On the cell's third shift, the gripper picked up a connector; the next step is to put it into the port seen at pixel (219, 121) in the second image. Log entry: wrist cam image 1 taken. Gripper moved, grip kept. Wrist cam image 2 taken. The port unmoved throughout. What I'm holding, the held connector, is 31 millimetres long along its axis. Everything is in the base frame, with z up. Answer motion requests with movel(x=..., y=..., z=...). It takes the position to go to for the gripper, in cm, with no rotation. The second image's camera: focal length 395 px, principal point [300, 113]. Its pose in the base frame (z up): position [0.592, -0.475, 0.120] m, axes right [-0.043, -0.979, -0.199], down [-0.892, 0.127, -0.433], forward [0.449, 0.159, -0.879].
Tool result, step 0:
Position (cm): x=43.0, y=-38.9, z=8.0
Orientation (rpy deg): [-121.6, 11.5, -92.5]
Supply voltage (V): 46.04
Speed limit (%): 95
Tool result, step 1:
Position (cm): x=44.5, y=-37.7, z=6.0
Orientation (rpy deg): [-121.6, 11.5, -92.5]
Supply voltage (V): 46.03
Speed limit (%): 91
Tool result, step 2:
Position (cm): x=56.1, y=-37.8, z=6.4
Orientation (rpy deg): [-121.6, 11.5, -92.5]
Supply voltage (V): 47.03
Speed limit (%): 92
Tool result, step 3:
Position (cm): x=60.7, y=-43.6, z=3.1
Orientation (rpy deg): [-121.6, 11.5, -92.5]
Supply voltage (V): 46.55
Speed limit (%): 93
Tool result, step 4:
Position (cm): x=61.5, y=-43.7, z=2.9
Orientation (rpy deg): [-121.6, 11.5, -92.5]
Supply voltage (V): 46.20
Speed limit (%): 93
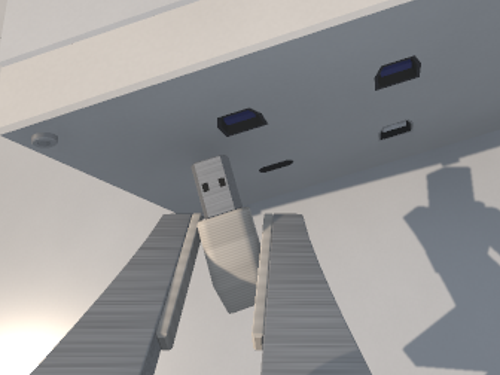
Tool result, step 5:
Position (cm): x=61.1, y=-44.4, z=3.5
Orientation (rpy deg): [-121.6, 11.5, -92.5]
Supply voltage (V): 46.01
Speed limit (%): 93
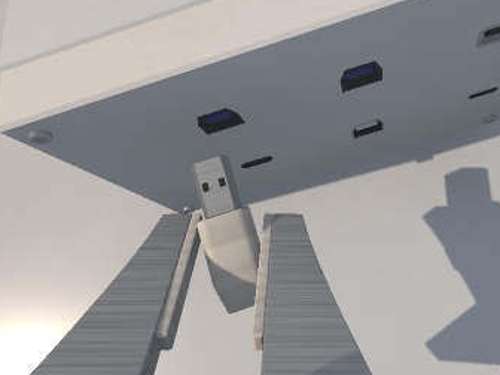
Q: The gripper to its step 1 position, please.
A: movel(x=44.5, y=-37.7, z=6.0)
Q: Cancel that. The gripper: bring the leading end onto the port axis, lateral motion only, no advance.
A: movel(x=61.2, y=-44.8, z=3.5)
